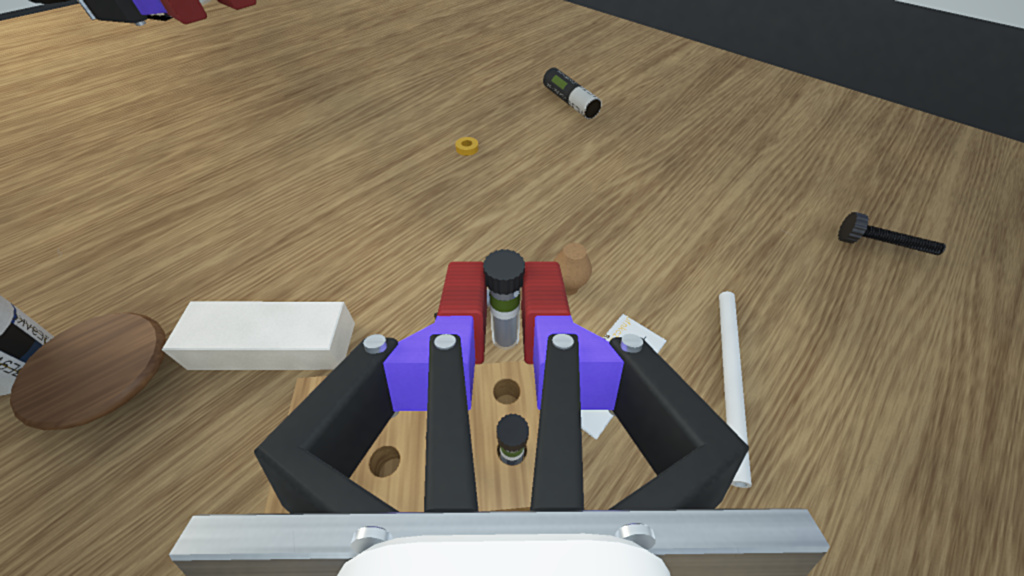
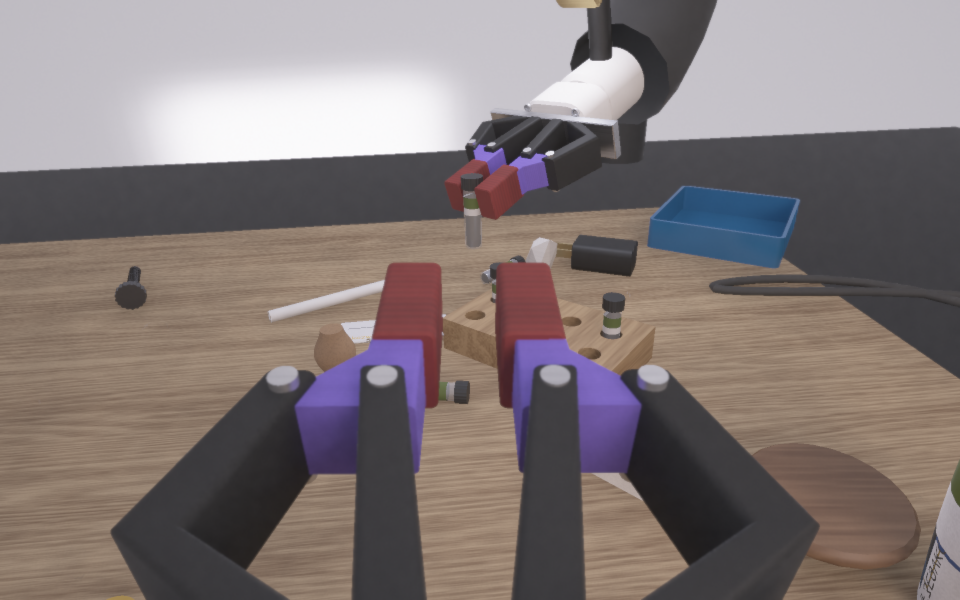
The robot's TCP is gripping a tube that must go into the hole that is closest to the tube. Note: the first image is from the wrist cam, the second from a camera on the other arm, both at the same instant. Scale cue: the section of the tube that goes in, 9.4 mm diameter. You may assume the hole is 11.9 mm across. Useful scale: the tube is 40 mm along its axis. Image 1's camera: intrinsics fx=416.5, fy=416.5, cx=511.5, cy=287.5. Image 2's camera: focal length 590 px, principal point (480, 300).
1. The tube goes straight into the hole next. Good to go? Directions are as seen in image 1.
Yes. It's lined up and straight, so guide it straight in.
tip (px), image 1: (505, 339)
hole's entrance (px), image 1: (506, 391)
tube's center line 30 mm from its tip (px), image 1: (504, 285)
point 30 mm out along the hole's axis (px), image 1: (506, 356)
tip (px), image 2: (473, 246)
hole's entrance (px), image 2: (475, 314)
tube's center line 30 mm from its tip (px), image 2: (472, 193)
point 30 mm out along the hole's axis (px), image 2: (473, 267)
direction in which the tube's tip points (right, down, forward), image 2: [0.02, 0.89, 0.46]
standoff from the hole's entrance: 43.0 mm
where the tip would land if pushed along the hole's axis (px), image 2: (476, 314)
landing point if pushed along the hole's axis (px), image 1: (505, 391)
